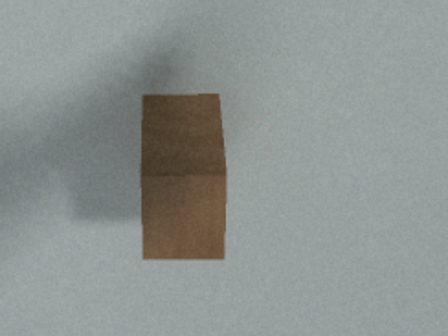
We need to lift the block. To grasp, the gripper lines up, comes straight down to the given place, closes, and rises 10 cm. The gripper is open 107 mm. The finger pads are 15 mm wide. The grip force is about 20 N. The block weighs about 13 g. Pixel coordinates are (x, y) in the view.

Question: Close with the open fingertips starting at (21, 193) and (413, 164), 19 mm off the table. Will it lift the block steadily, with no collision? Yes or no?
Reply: Yes
